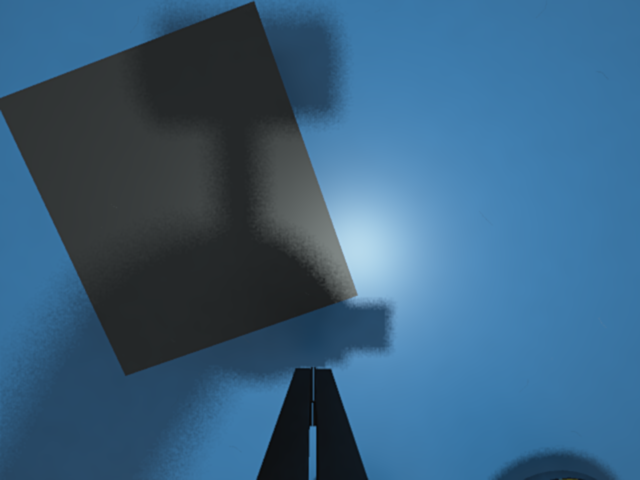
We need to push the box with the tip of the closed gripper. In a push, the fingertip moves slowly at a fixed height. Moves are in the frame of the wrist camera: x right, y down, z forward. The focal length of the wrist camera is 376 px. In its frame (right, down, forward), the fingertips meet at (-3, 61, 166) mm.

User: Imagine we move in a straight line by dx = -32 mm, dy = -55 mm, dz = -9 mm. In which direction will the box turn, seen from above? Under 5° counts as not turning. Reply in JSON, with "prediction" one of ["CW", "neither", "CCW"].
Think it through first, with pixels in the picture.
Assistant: The push goes from (313, 378) to (237, 254).
In the picture, it goes mostly up.
The center of mass is at (201, 199).
The push's line passes through the center of mass.
Pushing up, through the center of mass, slides it with almost no turn.
Answer: {"prediction": "neither"}

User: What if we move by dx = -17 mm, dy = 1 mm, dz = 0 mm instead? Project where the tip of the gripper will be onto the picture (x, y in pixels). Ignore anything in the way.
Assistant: (275, 381)

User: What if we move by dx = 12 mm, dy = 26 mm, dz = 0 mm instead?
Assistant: (340, 438)

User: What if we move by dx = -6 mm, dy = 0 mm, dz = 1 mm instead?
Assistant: (299, 377)
